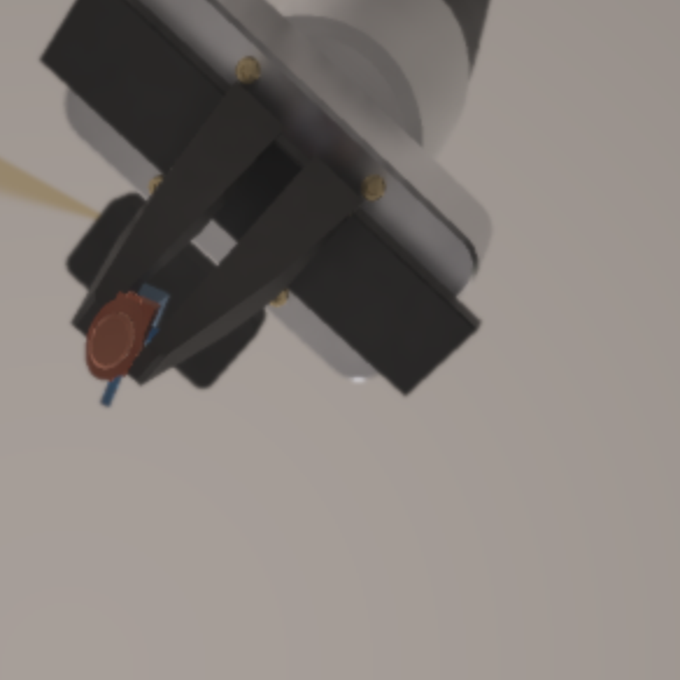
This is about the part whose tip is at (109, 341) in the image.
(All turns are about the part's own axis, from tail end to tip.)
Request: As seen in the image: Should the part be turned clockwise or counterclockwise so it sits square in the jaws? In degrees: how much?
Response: 18 deg clockwise

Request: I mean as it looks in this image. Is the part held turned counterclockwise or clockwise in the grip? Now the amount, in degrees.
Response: 18 deg counterclockwise

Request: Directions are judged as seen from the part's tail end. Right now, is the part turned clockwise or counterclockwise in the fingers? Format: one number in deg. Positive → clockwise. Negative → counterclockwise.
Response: 18
